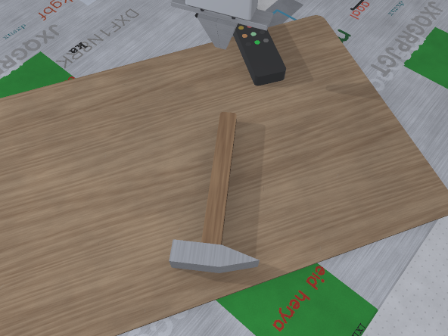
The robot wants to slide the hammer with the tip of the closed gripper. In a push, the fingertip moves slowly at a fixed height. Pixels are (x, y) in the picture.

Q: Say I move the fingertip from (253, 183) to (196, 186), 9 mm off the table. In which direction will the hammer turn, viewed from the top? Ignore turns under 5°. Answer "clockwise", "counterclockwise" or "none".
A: counterclockwise
